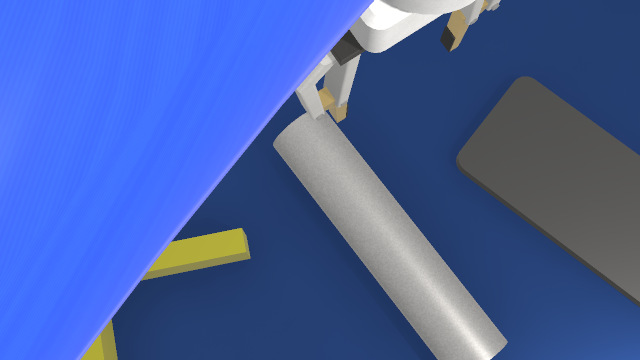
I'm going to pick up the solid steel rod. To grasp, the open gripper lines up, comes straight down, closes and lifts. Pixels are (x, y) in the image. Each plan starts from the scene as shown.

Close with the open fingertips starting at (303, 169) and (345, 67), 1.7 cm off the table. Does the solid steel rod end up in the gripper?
No.

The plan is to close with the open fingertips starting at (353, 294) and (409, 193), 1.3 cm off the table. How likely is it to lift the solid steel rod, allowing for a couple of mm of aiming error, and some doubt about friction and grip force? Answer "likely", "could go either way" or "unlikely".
could go either way
